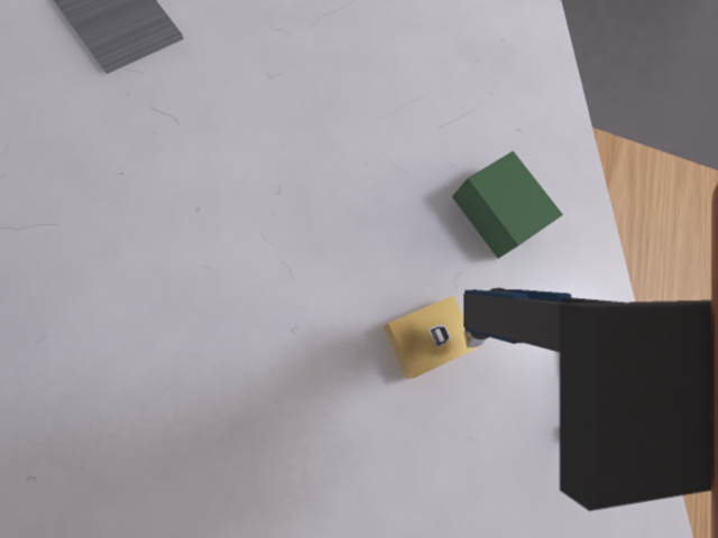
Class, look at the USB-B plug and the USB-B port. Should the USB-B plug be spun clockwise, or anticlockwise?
anticlockwise
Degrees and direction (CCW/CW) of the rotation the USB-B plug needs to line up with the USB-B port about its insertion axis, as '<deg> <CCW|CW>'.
20.5 CCW
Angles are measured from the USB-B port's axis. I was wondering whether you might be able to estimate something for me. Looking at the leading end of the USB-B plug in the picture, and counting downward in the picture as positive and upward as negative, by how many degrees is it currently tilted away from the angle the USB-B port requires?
+17.0°
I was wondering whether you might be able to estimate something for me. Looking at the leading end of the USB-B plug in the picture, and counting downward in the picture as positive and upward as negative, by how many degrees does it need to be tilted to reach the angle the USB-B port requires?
-17.0°
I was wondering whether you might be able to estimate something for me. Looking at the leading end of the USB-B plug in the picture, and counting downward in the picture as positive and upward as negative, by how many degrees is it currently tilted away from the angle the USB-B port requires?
+17.0°
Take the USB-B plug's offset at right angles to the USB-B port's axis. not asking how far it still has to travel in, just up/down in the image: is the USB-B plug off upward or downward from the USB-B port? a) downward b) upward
a
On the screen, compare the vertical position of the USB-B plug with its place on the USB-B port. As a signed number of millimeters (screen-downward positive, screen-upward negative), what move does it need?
-6.7 mm
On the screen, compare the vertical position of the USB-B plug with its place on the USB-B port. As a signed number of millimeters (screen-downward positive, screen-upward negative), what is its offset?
+6.7 mm
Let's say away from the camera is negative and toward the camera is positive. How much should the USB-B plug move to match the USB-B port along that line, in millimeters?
+9.5 mm
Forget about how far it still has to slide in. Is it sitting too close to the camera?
No
